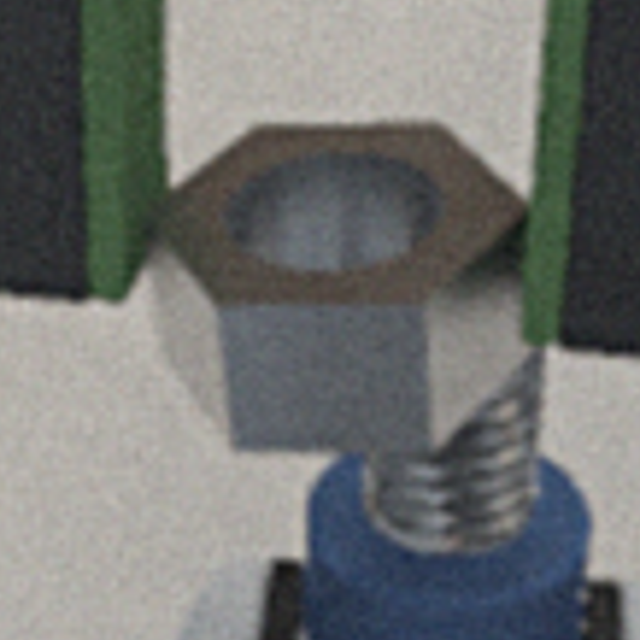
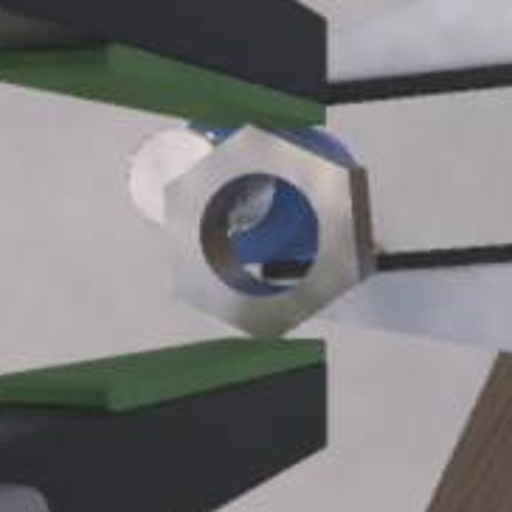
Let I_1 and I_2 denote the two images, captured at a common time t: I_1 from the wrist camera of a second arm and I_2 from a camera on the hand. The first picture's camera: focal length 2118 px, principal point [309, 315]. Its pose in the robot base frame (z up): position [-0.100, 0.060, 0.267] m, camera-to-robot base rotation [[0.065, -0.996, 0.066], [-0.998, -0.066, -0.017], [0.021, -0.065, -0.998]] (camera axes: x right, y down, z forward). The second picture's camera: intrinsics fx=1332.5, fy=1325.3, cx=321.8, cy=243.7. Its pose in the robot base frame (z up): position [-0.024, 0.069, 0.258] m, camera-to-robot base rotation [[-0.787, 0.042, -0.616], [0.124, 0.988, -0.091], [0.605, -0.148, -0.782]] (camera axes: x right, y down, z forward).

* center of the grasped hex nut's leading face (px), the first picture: [346, 355]
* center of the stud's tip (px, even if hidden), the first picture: [461, 264]
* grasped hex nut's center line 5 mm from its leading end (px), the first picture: [339, 270]
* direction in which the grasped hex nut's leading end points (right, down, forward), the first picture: [0.08, 0.82, 0.57]
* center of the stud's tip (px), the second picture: [175, 178]
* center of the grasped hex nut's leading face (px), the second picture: [284, 227]
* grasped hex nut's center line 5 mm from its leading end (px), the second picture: [269, 231]
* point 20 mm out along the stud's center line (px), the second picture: [83, 166]
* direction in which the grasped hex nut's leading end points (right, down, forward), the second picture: [0.22, -0.08, 0.97]
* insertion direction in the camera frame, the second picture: [0.25, 0.00, 0.97]
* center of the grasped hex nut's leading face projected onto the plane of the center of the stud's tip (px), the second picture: [286, 227]
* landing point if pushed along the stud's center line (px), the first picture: [346, 369]
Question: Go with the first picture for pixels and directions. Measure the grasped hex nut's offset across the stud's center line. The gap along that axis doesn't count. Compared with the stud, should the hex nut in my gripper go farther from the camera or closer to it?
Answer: It should go farther from the camera.
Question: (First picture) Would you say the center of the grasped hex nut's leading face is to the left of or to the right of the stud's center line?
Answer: left
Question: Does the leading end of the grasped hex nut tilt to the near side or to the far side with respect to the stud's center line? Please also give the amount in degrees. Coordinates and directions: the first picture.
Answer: 1° to the far side
